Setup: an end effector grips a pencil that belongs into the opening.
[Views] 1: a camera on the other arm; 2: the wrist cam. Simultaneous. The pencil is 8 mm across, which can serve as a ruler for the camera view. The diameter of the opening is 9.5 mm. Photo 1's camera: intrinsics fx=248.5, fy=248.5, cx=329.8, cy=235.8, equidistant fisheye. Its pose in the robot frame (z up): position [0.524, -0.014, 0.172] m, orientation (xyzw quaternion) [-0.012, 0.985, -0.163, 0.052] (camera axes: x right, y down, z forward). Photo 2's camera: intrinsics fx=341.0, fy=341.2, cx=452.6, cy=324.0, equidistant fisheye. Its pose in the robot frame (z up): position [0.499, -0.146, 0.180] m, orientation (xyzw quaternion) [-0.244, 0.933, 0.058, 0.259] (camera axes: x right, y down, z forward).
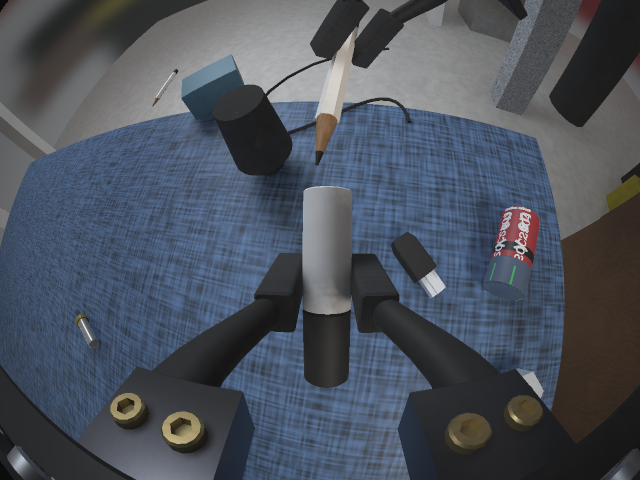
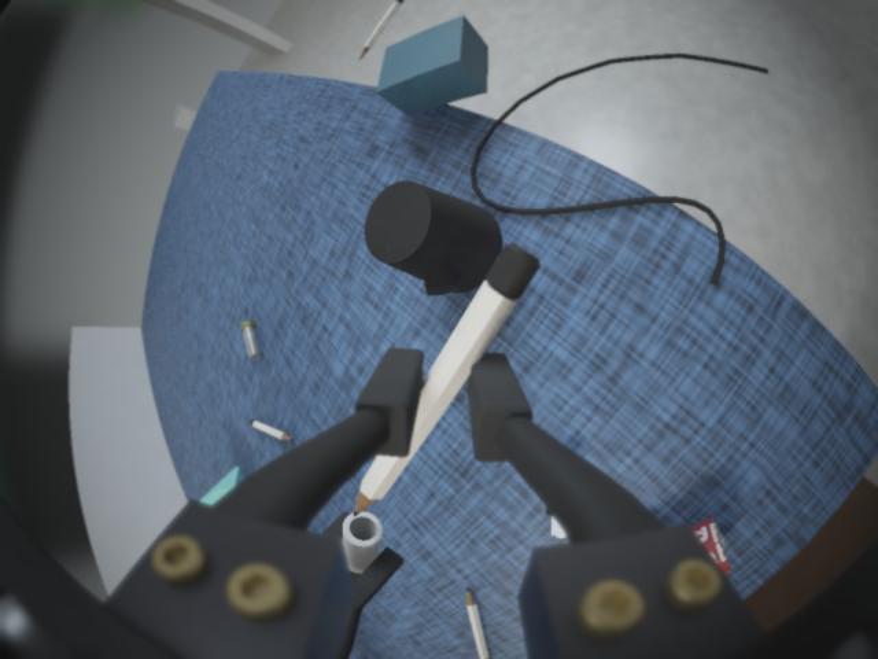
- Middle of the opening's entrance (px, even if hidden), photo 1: [327, 191]
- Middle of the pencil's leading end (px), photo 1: [316, 164]
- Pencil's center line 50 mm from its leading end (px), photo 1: [340, 63]
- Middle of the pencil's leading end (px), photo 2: [354, 516]
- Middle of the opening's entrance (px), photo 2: [363, 528]
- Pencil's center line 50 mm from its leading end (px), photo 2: [421, 415]
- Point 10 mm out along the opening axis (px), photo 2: [364, 516]
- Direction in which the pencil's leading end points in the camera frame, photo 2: [-0.49, 0.81, 0.33]
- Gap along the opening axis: 7.4 mm
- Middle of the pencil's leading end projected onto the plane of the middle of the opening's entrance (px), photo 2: [353, 525]
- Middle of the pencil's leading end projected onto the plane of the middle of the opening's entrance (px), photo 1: [316, 189]

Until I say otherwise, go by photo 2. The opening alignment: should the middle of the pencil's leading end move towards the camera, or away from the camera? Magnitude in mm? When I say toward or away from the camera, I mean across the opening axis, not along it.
Towards, 0.8 mm

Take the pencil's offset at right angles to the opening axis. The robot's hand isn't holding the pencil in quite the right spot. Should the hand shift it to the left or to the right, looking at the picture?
It should shift it to the right.

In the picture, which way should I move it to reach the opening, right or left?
right

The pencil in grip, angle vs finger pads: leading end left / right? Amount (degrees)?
Left, 26 degrees

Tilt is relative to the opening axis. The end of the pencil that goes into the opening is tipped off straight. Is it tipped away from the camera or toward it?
toward

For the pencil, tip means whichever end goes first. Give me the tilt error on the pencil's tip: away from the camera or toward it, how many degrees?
Toward the camera, 6°

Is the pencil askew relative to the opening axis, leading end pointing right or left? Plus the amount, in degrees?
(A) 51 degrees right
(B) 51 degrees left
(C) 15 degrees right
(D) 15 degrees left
D

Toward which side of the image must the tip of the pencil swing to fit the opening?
Right

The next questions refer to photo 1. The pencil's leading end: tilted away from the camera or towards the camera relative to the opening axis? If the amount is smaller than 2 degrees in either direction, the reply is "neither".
Towards

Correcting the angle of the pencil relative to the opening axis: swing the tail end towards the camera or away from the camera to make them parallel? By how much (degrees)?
Towards, 13 degrees
